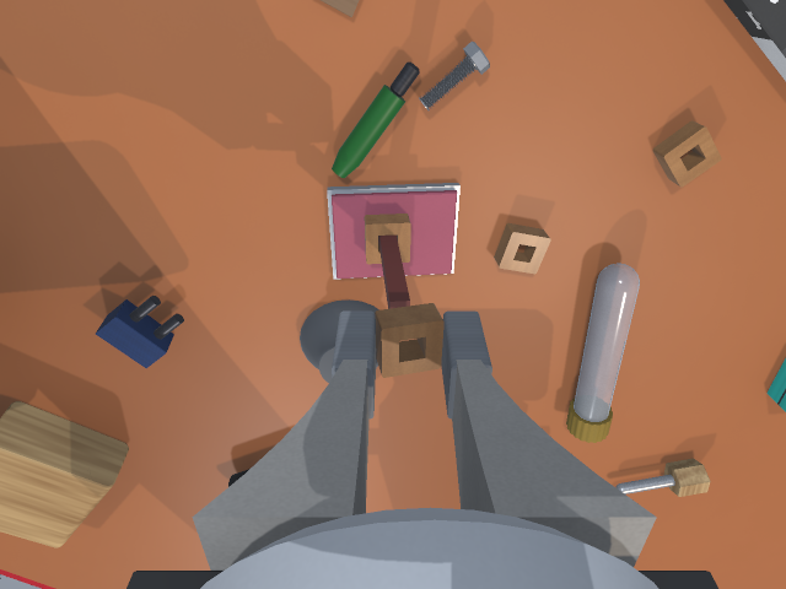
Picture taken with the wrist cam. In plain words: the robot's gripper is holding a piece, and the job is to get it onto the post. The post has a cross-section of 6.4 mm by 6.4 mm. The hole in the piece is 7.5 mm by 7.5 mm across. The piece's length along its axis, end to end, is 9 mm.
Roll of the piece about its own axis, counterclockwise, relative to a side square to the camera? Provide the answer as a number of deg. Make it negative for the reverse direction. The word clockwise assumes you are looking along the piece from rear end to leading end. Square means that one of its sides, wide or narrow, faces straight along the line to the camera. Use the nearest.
-19

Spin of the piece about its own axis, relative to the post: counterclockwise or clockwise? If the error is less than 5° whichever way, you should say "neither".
neither

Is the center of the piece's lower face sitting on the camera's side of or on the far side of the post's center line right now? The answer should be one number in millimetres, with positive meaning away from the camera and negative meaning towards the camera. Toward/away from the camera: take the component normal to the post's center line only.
-2

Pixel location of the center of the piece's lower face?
[404, 330]

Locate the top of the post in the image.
[399, 309]

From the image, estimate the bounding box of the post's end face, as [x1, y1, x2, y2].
[389, 300, 410, 318]

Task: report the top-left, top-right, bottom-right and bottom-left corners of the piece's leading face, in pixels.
[374, 310], [434, 301], [431, 349], [375, 358]

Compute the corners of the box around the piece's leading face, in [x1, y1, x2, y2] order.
[374, 301, 434, 358]

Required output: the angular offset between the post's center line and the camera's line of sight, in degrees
36

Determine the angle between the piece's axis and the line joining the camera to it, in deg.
40

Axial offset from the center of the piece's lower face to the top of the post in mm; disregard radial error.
14 mm

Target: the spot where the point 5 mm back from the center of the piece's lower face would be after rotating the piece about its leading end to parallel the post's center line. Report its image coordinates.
[406, 341]

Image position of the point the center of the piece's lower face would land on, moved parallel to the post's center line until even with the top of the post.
[399, 303]
